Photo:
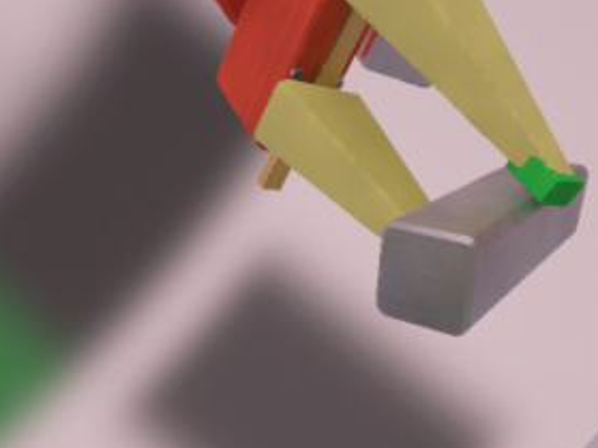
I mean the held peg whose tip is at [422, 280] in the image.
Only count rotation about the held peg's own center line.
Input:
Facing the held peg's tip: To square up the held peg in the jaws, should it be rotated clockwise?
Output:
yes
